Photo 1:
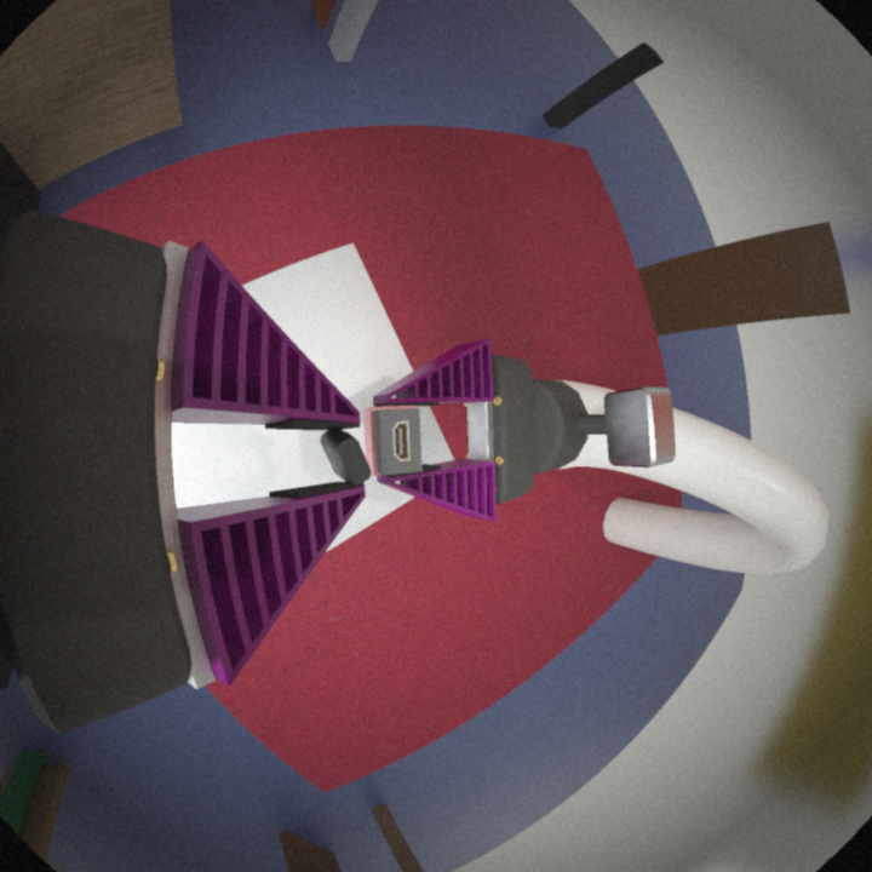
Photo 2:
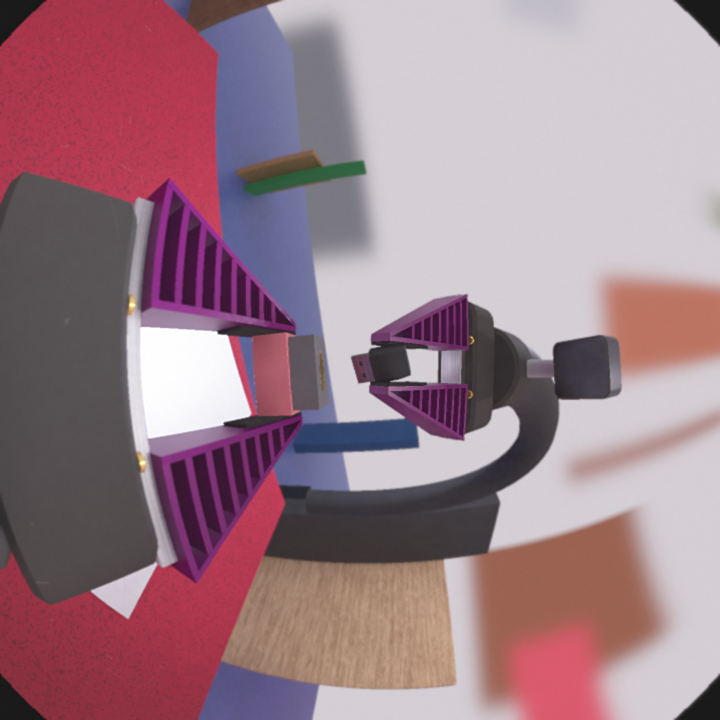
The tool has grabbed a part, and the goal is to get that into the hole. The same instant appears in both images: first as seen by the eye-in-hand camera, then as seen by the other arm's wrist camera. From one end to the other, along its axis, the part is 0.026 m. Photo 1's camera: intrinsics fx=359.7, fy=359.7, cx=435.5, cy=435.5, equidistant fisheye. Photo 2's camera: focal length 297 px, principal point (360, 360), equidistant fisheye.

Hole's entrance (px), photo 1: (401, 441)
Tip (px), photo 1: (329, 448)
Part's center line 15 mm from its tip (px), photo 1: (342, 455)
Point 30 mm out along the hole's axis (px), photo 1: (429, 446)
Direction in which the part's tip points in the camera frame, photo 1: [-0.56, -0.12, 0.82]
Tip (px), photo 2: (354, 369)
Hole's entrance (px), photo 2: (321, 371)
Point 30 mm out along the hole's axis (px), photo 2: (400, 365)
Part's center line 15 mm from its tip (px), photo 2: (384, 363)
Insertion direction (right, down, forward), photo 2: [-0.99, 0.08, 0.10]
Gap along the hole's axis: 9.1 mm
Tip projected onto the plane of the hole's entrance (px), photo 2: (336, 370)
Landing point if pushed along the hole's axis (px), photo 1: (326, 446)
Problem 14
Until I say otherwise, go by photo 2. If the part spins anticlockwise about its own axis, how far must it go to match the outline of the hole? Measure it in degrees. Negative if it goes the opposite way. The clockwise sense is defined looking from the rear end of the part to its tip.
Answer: -22
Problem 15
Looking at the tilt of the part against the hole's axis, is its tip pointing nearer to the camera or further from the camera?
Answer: Further
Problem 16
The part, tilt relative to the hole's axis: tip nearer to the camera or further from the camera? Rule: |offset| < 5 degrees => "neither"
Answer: Further
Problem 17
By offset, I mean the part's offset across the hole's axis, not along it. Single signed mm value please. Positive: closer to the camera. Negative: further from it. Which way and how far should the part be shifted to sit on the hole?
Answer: 31.3
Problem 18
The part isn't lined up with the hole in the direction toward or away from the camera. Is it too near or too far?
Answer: Too far
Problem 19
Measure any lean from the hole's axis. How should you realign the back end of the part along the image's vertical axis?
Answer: Tilt it down
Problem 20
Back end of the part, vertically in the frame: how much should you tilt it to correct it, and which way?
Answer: 5°, down
